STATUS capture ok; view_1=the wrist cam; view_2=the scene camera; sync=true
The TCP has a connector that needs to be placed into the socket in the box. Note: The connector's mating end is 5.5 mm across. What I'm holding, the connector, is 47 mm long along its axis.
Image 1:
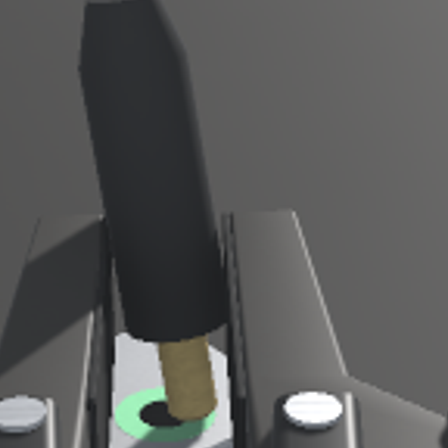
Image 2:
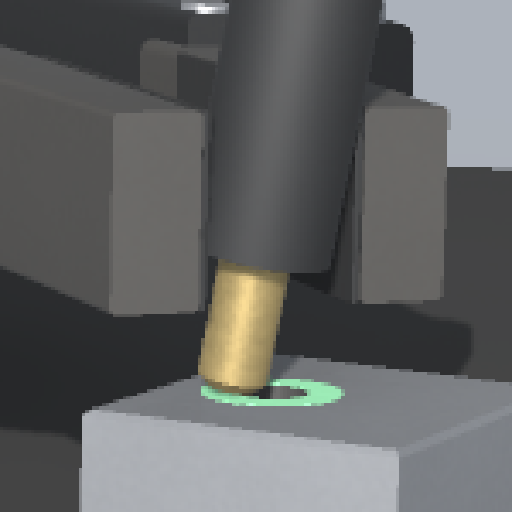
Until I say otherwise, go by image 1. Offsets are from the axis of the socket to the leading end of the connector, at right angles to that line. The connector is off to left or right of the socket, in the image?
Right

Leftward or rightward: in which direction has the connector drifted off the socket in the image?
Rightward

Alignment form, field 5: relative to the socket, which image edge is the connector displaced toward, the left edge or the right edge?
Right edge

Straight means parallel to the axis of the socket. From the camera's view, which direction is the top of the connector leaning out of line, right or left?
Left

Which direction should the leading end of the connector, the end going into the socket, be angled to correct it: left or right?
left

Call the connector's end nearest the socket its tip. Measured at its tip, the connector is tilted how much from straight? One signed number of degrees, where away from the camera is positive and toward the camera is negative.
-6.3°
